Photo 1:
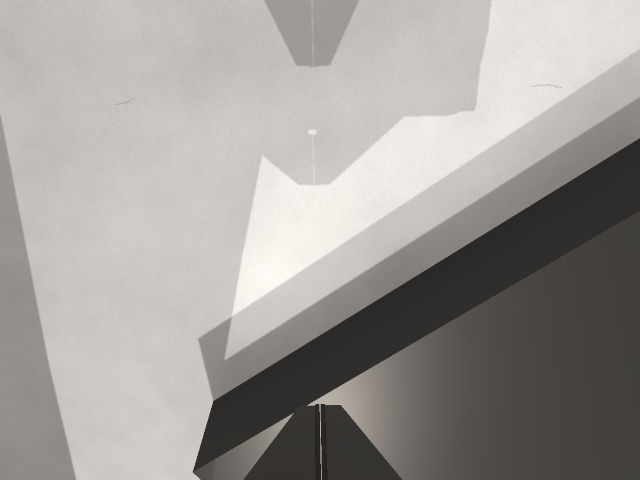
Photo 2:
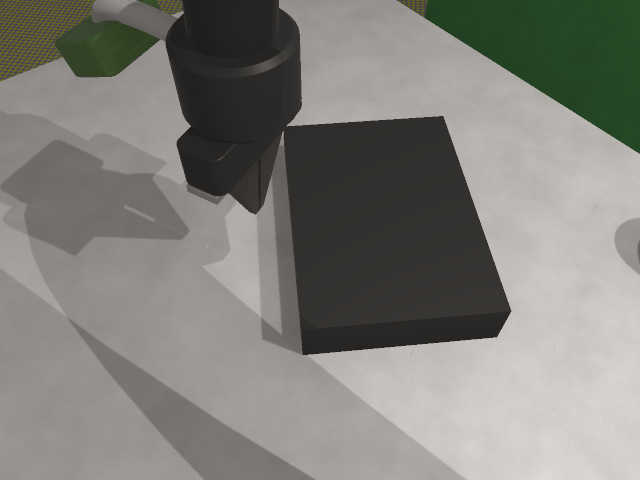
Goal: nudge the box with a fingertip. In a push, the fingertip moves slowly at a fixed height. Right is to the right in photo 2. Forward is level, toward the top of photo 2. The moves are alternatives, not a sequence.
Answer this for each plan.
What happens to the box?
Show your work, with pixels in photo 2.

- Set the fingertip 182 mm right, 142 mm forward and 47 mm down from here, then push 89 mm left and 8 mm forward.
Center of mass: (380, 222)
Path: (468, 124) to (372, 117)
Looking along the push, its line passes 113 mm right of the center of mass.
Pushing on the right turns it counterclockwise.
Answer: It slides, and turns counterclockwise by about 25° (seen from above).

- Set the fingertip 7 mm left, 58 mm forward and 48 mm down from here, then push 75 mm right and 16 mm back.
Center of mass: (380, 222)
Path: (257, 192) to (348, 207)
The line of the push goes through the center of mass.
That leaves almost no lever to turn it.
Answer: It slides along with almost no turn.
